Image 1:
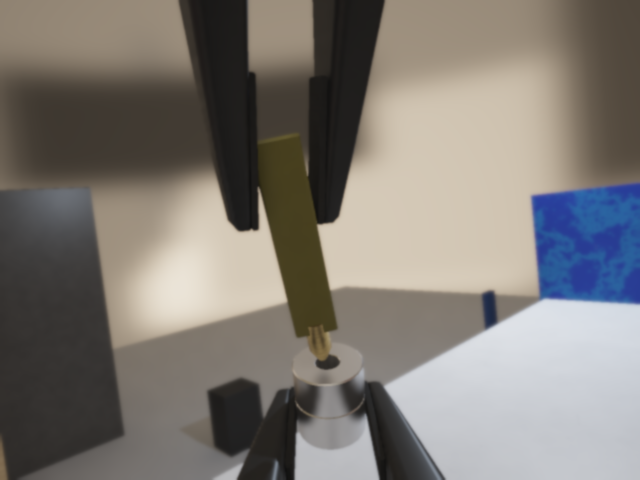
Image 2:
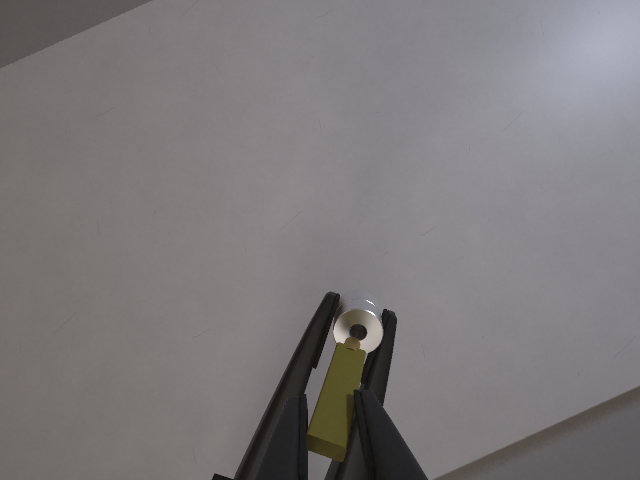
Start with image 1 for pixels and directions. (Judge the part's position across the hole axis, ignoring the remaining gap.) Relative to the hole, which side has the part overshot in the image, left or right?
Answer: Left
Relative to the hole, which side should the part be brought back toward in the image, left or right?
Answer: Right
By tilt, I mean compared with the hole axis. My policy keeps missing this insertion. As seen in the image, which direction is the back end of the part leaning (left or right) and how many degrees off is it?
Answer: Left, 7 degrees
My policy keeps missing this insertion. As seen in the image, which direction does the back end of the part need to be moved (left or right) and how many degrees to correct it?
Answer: Right, 7 degrees
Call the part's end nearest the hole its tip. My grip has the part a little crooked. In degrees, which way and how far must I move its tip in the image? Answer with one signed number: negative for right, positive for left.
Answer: 7°
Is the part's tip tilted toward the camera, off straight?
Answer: No.
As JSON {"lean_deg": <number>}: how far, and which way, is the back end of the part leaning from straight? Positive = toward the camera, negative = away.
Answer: {"lean_deg": 4}
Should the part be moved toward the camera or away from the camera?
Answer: away from the camera
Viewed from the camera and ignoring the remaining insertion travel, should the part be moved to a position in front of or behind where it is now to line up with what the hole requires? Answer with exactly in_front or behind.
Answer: behind
